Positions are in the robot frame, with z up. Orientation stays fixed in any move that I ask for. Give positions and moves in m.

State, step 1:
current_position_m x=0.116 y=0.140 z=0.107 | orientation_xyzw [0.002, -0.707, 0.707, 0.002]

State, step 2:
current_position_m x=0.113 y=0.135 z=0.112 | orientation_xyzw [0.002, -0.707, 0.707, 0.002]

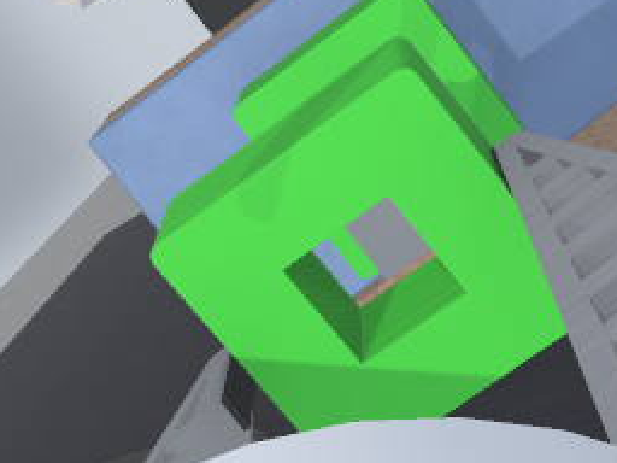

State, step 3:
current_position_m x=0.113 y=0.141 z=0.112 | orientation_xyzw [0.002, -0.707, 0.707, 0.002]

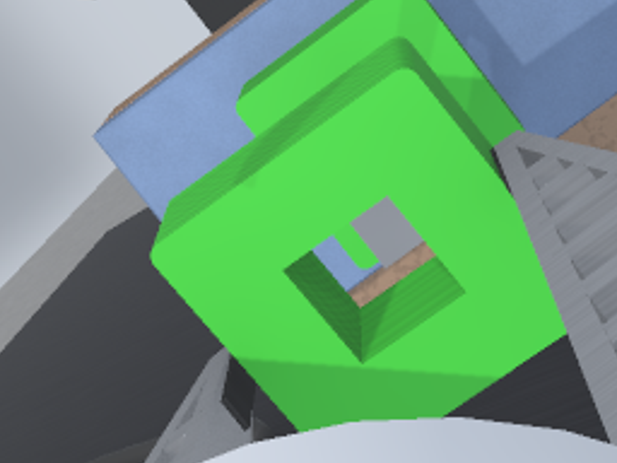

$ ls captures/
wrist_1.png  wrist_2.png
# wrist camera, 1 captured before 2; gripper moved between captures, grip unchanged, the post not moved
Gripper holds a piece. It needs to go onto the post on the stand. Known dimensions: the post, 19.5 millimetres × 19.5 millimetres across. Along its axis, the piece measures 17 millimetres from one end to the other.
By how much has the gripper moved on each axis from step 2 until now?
x=0.000 y=0.006 z=0.000
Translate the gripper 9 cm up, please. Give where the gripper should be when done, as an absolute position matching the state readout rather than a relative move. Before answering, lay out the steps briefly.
Now at x=0.113 y=0.141 z=0.112
Move by x=0.000 y=0.000 z=0.090
x: 0.113 + 0.000 = 0.113
y: 0.141 + 0.000 = 0.141
z: 0.112 + 0.090 = 0.202
=> x=0.113 y=0.141 z=0.202
